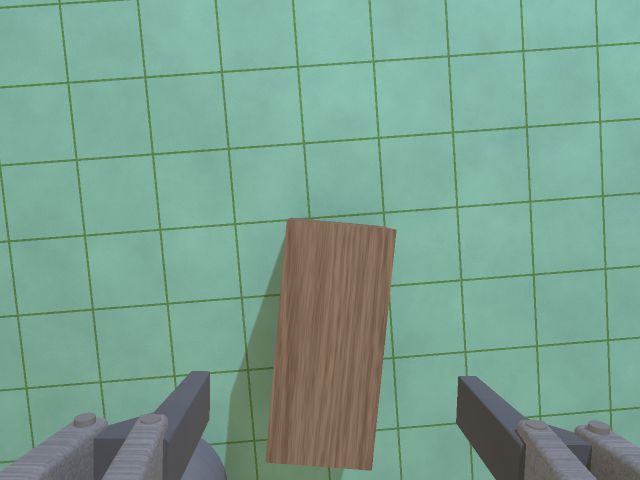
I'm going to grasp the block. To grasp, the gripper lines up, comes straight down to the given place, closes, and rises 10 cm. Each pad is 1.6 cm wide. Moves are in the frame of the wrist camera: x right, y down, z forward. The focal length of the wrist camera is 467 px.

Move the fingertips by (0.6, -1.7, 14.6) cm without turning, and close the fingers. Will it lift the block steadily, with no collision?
Yes.
